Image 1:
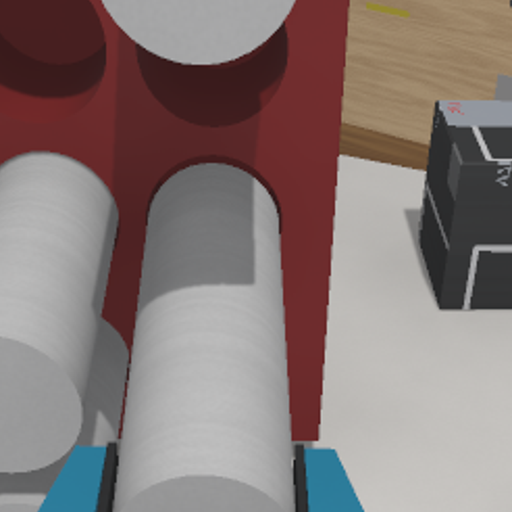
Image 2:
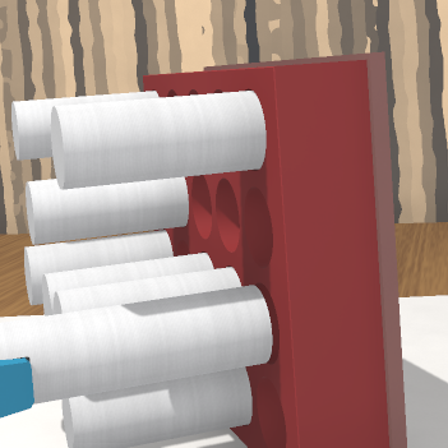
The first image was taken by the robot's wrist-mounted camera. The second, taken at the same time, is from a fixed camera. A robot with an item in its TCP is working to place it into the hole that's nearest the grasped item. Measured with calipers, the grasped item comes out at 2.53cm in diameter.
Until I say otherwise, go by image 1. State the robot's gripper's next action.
It's lined up and straight, so guide it straight in.
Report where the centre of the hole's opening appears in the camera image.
(214, 223)
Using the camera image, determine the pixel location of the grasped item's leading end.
(213, 227)
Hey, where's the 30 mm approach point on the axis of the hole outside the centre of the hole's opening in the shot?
(210, 302)
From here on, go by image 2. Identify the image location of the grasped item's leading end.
(257, 323)
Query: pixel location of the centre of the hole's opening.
(264, 323)
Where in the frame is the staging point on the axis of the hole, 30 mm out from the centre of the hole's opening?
(176, 337)
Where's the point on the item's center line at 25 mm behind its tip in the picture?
(184, 335)
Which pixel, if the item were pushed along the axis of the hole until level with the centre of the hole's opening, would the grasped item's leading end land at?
(264, 322)
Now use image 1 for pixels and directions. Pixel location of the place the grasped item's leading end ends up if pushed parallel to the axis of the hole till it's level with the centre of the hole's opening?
(214, 222)
